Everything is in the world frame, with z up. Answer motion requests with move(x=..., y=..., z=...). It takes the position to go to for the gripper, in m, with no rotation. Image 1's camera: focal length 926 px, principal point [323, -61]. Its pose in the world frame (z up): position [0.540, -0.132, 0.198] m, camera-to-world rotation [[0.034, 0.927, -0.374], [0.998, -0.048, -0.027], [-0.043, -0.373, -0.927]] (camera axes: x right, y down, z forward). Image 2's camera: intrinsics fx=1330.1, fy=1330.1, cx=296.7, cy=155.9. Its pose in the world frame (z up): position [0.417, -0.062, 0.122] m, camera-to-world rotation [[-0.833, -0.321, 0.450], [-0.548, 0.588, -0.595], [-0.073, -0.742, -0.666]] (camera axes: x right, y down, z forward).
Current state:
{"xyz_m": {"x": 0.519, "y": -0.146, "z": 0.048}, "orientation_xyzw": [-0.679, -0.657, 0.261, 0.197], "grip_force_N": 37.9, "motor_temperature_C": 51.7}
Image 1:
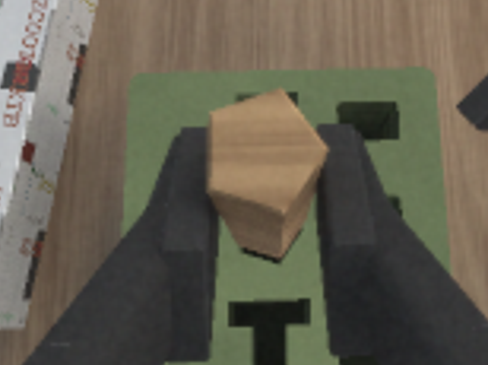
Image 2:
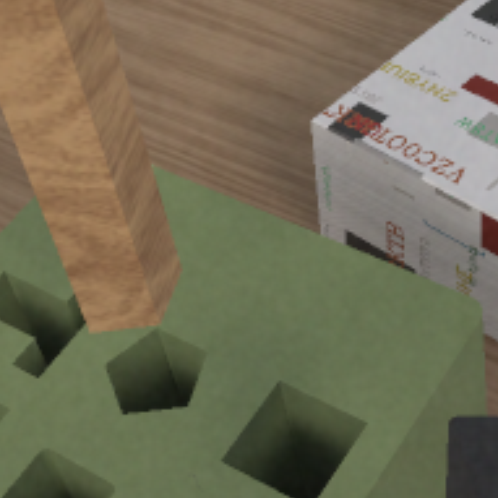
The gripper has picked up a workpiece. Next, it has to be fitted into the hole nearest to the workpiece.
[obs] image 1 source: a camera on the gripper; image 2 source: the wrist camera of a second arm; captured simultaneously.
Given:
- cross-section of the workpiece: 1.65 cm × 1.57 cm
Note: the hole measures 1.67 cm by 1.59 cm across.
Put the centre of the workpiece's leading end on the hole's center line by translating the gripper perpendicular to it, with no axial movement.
move(x=0.519, y=-0.146, z=0.048)
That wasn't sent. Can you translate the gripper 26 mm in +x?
move(x=0.545, y=-0.146, z=0.048)
